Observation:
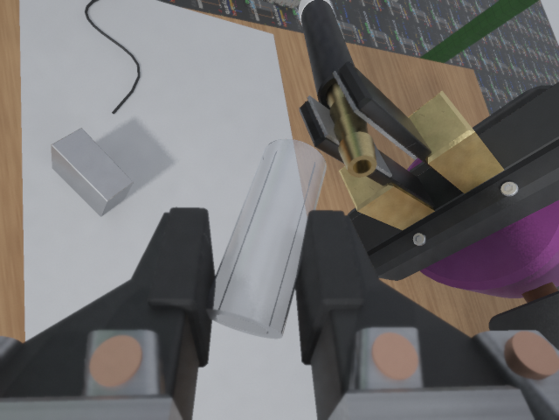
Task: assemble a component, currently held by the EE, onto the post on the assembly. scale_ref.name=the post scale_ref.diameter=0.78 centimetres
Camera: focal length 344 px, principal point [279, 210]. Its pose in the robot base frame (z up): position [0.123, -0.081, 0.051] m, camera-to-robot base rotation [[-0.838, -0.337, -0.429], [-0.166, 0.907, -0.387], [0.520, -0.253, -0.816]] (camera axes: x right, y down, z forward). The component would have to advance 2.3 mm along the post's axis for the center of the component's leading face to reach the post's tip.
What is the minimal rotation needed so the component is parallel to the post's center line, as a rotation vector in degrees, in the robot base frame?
[19, -3, 8]
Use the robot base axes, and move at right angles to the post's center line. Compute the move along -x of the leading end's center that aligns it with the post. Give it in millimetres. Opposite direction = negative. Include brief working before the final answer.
Move right ≈ 12.8 mm, along [-0.67, -0.28, 0.69]
Move to the far side ≈ 7.6 mm, along [-0.74, 0.25, -0.62]
x: 12.8 × -0.67 + 7.6 × -0.74 = -14.2 mm
Answer: 14.2
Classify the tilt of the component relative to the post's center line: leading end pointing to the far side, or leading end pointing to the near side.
Near side
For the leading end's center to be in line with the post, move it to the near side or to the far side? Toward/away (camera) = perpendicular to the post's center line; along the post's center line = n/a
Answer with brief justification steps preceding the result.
Leading end at [294, 160], post at [362, 166]
Gap along the axis ≈ 2.3 mm
Pushed straight on, it lands at [294, 153]
Its miss has a component of 28.3 px to the near side
Scale that way ≈ 3.72 px/mm
Offset = 28.3 / 3.72 = 7.6 mm
Answer: Far side
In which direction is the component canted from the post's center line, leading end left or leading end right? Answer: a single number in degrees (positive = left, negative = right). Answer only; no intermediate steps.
-20
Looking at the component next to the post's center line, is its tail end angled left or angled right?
Left
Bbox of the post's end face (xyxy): [347, 155, 376, 177]
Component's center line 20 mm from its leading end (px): [265, 252]
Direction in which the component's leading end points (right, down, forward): [0.27, -0.83, 0.49]
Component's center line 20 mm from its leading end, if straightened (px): [303, 244]
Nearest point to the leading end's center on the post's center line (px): [364, 174]
